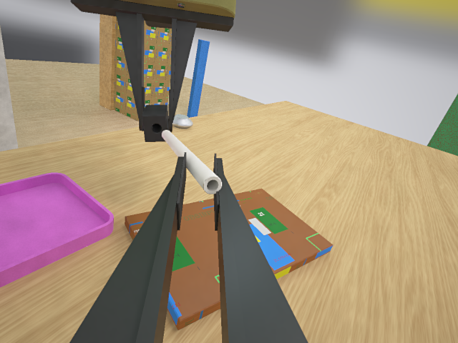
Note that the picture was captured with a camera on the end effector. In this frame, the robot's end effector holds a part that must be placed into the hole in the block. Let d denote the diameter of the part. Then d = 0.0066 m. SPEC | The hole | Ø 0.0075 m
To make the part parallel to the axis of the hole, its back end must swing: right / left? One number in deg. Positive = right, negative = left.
-8

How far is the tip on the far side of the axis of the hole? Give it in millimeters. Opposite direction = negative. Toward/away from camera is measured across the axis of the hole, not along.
-3

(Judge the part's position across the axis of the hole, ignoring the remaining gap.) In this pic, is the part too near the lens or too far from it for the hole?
Too near

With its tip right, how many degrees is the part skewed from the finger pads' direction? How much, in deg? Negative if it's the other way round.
-15

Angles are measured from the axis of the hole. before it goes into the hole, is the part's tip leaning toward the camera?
no

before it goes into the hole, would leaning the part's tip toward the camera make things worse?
no
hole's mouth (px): [156, 128]
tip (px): [166, 134]
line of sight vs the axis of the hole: 18 deg
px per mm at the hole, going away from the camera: 1.2
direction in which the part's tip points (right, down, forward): [-0.35, -0.27, 0.89]
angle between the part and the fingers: 22 deg

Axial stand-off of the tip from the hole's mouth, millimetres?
Unclear from this far: about 7 to 30 mm. A closer look would settle it.
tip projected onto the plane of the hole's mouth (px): [167, 126]
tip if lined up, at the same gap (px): [154, 136]
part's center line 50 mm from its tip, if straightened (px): [163, 164]
